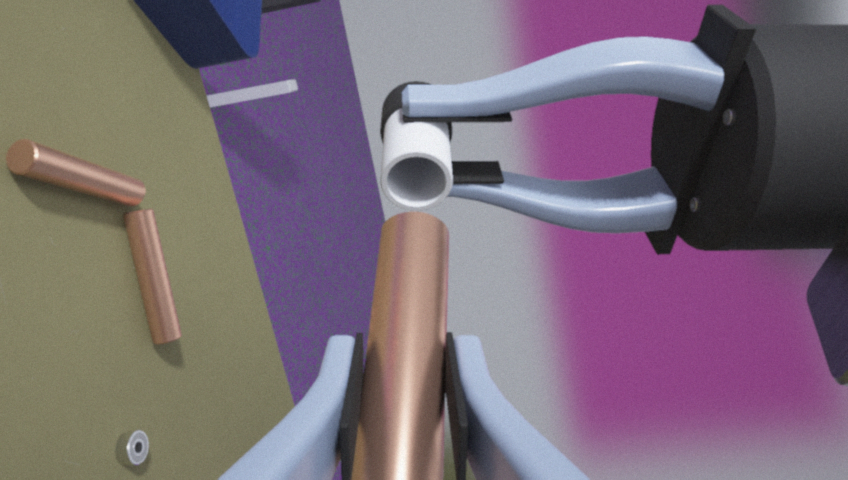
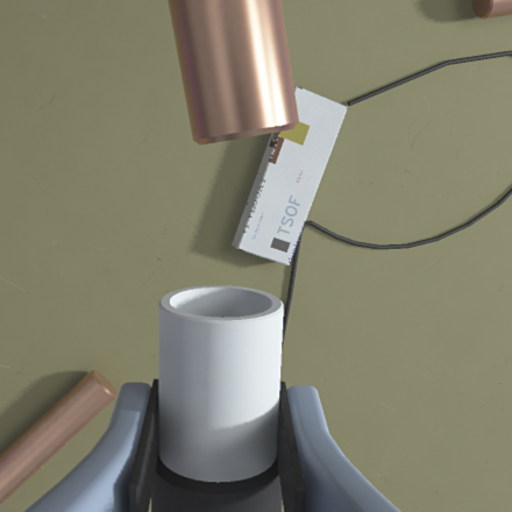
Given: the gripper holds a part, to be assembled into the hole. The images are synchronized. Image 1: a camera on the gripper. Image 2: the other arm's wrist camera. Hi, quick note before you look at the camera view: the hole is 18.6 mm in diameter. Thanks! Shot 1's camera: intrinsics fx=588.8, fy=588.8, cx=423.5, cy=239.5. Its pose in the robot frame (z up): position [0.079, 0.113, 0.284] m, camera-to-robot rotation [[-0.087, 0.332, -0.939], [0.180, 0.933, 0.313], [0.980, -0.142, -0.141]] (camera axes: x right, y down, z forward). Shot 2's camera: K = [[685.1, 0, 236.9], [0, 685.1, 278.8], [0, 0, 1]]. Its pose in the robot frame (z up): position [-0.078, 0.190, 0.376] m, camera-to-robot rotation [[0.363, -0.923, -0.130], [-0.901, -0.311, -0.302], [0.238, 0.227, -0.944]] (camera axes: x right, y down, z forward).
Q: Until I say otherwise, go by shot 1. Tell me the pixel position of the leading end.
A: [415, 231]
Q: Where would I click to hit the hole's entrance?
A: [416, 182]
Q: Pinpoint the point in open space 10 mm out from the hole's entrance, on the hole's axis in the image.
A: [416, 201]
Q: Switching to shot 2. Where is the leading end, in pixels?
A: [246, 137]
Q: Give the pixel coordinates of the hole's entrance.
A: [221, 301]
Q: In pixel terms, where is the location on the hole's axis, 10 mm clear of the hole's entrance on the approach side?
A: [222, 247]
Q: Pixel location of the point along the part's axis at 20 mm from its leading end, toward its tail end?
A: [226, 14]
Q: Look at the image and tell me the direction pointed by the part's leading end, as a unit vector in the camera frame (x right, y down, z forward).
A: [0.17, 0.96, 0.20]
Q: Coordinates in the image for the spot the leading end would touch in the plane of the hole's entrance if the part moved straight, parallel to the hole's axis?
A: [241, 301]
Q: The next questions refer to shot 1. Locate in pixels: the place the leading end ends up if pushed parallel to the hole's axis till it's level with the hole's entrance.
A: [415, 172]
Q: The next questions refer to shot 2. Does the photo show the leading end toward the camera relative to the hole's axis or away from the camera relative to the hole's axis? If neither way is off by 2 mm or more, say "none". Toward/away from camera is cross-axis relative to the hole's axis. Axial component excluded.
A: none
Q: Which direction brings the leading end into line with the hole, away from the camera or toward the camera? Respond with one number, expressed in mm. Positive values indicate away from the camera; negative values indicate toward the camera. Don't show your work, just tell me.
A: 0
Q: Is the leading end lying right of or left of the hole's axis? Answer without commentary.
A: Right
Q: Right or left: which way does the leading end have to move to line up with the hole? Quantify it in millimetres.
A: Left, 4 mm
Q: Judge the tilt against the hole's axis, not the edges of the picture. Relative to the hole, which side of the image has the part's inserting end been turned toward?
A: Right
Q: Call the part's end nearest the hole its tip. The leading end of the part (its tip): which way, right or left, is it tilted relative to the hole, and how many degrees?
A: Right, 11.3°
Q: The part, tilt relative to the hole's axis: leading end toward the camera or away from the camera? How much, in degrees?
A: Toward, 2.9°
